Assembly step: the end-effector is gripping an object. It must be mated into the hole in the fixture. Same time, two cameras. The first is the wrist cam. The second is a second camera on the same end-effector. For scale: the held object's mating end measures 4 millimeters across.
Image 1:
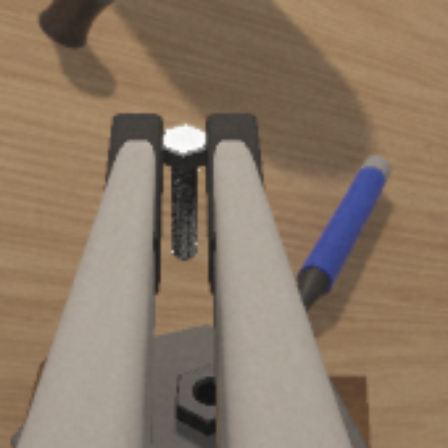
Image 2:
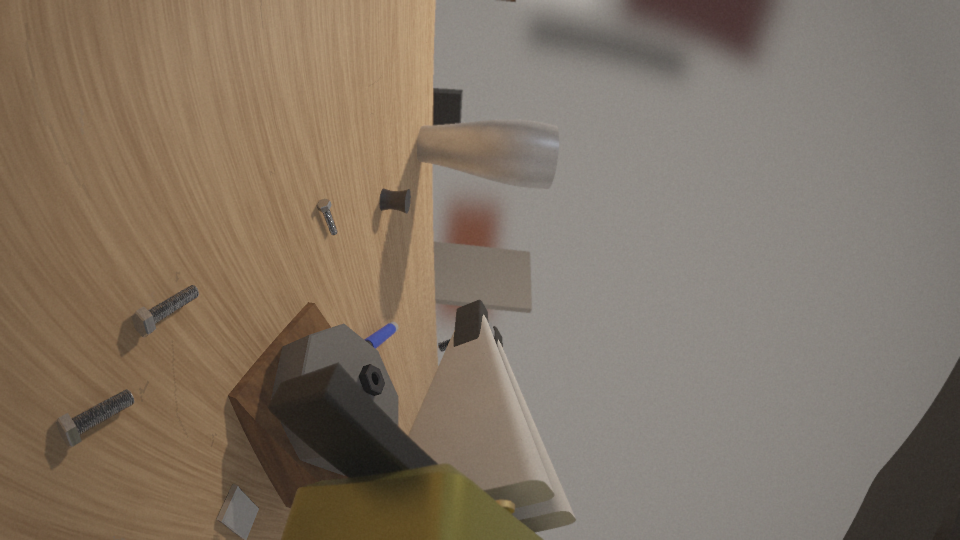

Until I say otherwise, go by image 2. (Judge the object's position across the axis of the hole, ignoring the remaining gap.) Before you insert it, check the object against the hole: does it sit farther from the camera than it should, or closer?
Closer

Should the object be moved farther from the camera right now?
Yes

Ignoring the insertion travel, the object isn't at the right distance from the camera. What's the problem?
It's too close to the camera.

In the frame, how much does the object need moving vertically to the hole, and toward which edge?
4 mm, toward the bottom edge

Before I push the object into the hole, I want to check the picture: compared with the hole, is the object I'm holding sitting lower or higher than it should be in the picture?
higher
